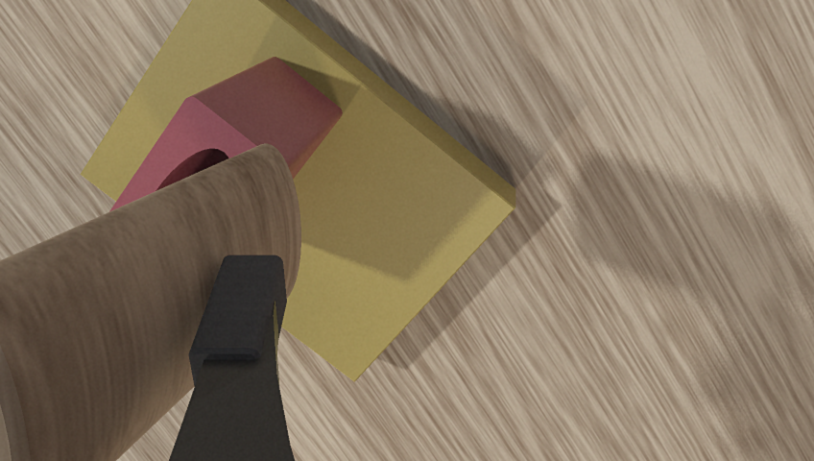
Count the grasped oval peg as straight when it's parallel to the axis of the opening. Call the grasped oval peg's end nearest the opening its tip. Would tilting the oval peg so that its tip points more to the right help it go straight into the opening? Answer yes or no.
no
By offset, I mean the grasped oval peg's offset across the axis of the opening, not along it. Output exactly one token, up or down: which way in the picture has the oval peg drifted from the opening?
up
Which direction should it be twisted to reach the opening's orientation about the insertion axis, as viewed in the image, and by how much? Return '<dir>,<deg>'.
clockwise,39
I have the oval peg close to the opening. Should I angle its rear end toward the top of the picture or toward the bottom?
Bottom
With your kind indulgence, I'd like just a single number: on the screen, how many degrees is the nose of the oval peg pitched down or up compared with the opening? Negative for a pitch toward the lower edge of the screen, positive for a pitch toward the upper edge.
-3°
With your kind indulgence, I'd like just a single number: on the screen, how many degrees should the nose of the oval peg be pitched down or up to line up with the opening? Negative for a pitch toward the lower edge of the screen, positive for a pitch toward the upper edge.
+3°
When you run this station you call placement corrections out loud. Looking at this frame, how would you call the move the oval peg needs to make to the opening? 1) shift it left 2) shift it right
1
